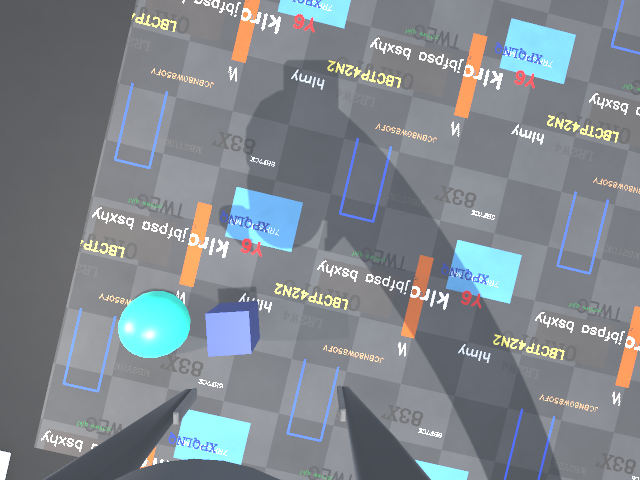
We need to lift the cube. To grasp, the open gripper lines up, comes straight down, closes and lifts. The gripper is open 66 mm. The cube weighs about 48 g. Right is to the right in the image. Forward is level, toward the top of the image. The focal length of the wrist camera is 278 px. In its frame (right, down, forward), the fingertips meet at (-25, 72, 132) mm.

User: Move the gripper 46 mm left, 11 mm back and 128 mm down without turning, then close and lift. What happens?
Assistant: It's held firmly, and lifts cleanly.
